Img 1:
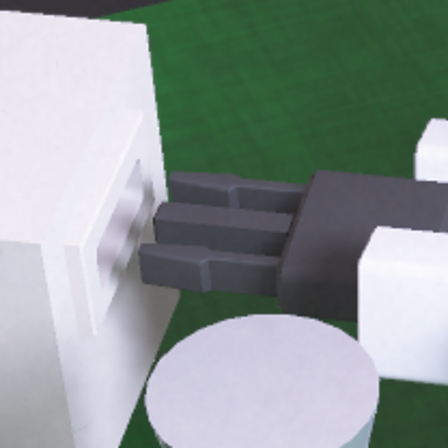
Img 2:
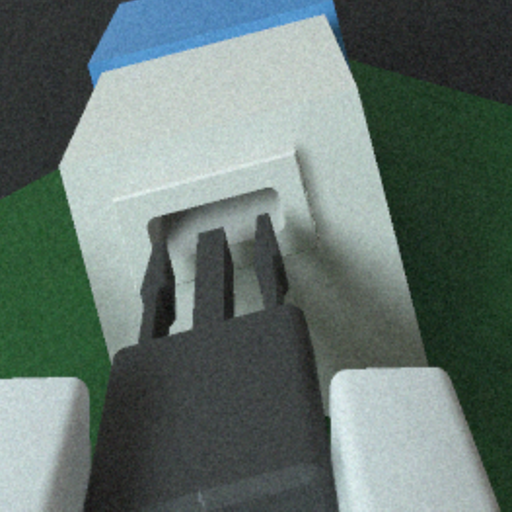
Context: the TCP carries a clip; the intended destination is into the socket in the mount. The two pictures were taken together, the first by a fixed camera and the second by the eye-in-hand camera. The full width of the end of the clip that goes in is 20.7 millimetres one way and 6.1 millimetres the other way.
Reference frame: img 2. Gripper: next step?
It's lined up and straight, so guide it straight in.
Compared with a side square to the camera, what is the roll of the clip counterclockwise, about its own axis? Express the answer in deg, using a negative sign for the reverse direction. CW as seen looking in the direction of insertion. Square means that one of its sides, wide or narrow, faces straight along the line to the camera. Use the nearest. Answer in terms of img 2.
16
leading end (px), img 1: (157, 226)
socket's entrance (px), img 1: (120, 222)
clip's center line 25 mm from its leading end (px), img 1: (329, 244)
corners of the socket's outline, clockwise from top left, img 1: (139, 154), (144, 195), (101, 292), (95, 251)
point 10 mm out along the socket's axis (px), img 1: (188, 229)
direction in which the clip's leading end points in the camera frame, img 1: [-0.99, -0.10, 0.08]
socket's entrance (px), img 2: (216, 224)
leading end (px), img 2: (215, 246)
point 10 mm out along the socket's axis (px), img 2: (215, 267)
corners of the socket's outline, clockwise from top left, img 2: (144, 219), (276, 185), (287, 229), (156, 264)
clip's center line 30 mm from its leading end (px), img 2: (212, 428)
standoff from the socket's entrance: 5.4 mm
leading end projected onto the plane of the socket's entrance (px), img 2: (216, 224)
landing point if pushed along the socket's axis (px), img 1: (120, 222)
